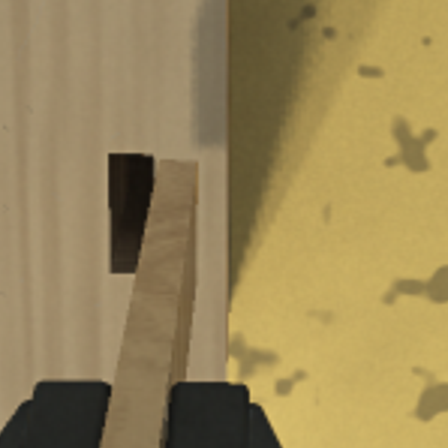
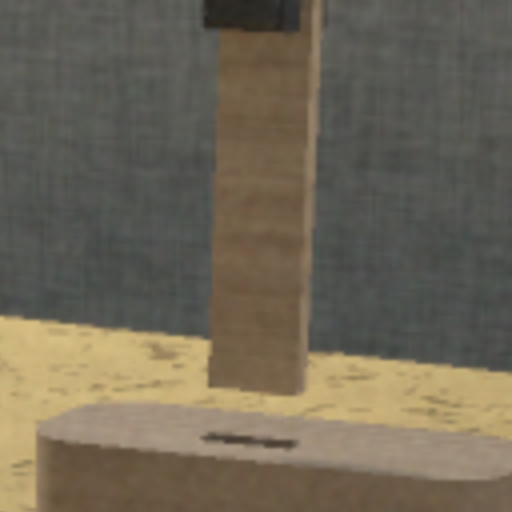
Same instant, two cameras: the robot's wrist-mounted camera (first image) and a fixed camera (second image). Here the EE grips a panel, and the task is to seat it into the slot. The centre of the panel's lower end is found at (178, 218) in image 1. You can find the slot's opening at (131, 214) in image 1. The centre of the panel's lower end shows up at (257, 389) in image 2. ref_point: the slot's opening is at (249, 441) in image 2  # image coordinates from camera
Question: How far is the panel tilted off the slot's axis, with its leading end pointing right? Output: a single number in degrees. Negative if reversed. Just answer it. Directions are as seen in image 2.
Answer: -1
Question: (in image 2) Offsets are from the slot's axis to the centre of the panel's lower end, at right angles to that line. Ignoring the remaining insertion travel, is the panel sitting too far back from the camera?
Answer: No.
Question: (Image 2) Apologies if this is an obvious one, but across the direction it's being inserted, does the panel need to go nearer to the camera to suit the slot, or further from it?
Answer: further
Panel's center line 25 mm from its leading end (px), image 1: (166, 293)
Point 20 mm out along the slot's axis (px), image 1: (121, 270)
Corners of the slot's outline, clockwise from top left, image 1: (107, 153), (154, 154), (155, 273), (110, 272)
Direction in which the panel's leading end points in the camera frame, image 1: [0.03, -0.33, 0.94]
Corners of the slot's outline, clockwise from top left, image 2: (197, 440), (210, 432), (301, 441), (290, 449)
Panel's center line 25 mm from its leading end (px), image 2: (262, 245)
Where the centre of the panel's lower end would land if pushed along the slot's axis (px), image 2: (255, 451)
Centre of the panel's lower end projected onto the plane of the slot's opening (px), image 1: (181, 189)
